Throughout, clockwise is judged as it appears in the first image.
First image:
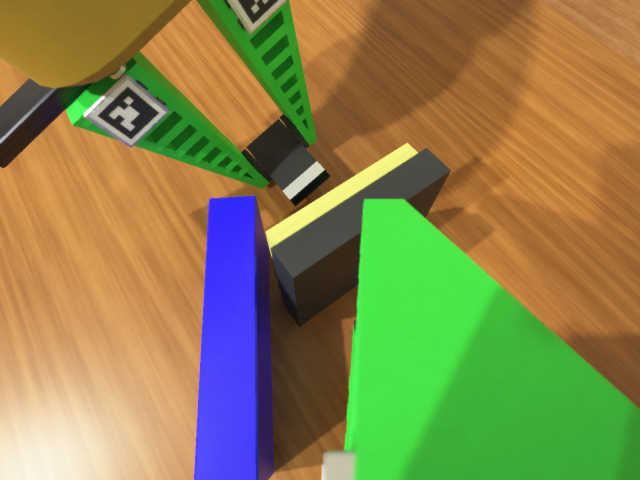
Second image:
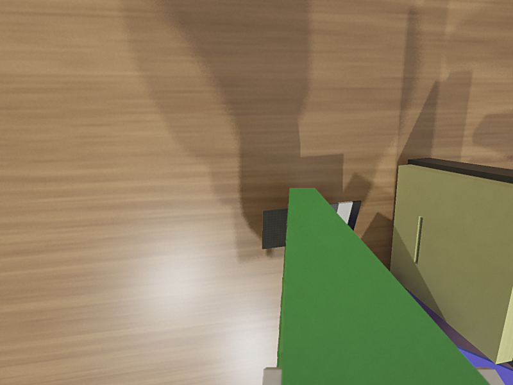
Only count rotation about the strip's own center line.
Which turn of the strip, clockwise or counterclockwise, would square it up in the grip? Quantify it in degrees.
counterclockwise, 2 degrees
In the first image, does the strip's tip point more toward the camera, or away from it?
toward
